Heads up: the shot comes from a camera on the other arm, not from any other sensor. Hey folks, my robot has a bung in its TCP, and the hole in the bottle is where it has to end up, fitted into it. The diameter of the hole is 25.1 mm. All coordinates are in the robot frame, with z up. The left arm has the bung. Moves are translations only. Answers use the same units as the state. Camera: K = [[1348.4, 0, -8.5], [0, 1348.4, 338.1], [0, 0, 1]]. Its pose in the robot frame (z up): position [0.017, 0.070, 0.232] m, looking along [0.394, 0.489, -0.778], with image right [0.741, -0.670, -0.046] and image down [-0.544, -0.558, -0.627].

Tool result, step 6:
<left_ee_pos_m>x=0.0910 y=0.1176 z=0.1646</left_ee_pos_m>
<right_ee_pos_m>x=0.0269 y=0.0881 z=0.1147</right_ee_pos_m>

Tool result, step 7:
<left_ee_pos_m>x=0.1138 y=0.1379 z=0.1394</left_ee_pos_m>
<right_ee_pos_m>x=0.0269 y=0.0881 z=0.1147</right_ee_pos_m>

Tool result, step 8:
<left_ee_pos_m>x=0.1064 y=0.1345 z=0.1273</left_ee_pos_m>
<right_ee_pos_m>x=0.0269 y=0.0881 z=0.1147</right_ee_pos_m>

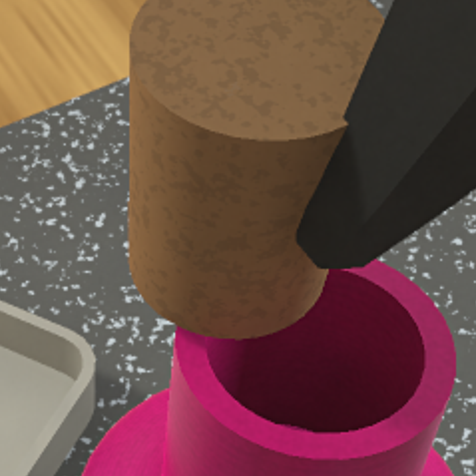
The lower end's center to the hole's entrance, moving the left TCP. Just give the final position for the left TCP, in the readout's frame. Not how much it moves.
x=0.1057 y=0.1202 z=0.1245
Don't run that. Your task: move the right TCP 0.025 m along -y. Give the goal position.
x=0.0269 y=0.0631 z=0.1147
